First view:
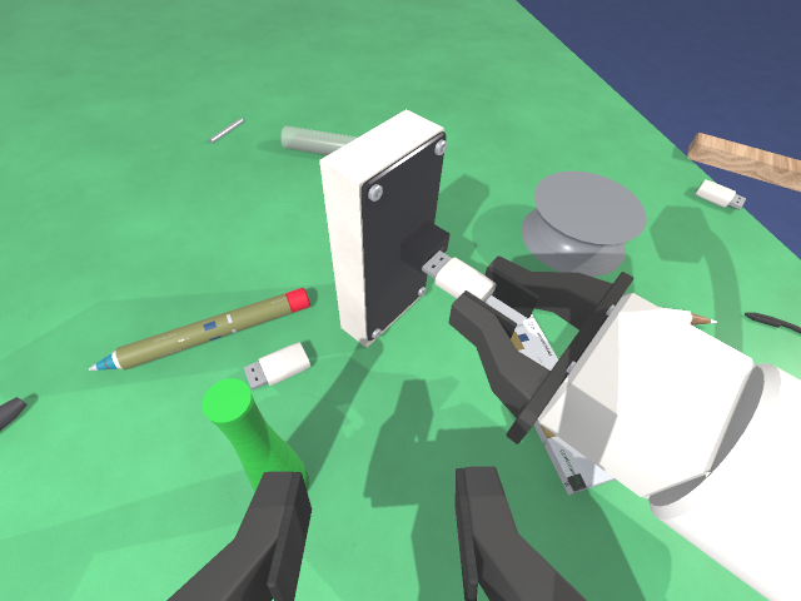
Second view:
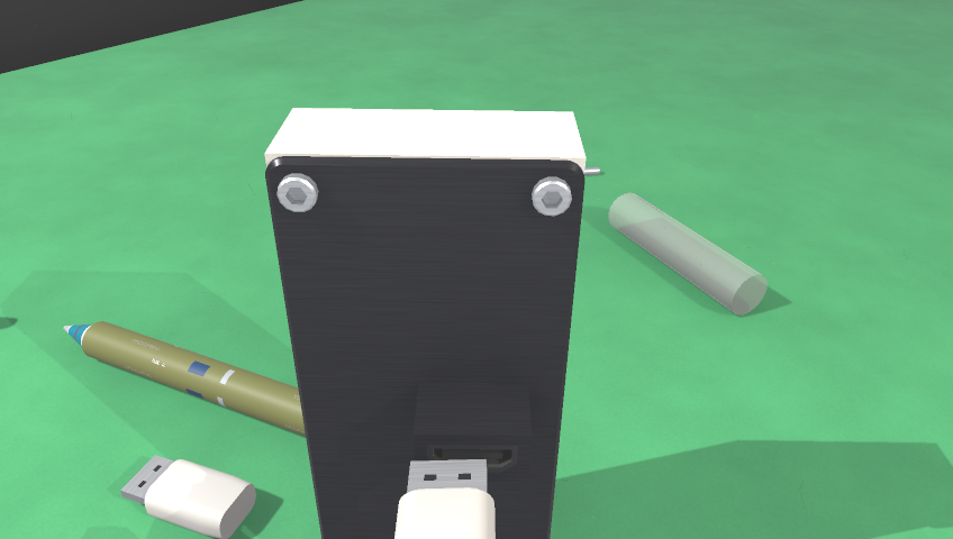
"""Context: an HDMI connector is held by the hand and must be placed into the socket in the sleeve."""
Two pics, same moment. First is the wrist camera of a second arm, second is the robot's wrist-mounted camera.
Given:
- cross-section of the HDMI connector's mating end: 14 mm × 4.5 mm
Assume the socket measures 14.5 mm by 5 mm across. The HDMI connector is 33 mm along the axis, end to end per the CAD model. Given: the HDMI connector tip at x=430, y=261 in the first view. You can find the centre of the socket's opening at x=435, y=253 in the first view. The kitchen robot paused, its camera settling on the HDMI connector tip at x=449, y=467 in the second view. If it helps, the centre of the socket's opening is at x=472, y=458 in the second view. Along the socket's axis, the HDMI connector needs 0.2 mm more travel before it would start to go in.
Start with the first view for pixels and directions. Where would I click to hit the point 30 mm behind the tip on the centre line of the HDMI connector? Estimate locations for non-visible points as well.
x=480, y=293
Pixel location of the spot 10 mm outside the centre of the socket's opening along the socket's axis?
x=452, y=263
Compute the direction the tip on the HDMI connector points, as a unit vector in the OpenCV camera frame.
[-0.76, -0.54, 0.37]
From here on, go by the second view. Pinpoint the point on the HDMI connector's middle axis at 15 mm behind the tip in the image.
x=445, y=535
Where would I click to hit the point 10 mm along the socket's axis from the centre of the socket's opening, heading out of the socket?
x=471, y=502
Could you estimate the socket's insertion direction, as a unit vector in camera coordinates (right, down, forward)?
[0.01, -0.54, 0.84]
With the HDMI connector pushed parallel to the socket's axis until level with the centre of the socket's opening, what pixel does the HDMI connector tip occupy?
x=449, y=467
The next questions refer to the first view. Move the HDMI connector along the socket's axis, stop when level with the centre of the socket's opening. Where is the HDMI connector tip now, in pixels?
x=430, y=261
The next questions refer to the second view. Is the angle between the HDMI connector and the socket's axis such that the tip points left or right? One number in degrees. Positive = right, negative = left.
0.0
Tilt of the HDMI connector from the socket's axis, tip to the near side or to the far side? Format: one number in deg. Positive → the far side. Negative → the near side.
0.0
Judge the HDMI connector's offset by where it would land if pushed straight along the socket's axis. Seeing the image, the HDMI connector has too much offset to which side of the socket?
The left
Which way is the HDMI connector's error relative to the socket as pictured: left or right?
Left
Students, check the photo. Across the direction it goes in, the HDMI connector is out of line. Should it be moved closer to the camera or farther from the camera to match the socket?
Closer
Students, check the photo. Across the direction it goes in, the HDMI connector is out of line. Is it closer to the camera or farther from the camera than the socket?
Farther
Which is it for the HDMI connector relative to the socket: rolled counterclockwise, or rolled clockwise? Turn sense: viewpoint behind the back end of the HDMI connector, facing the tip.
Counterclockwise
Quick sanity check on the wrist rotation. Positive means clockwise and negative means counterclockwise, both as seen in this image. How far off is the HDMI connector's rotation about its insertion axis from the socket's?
-3.7°
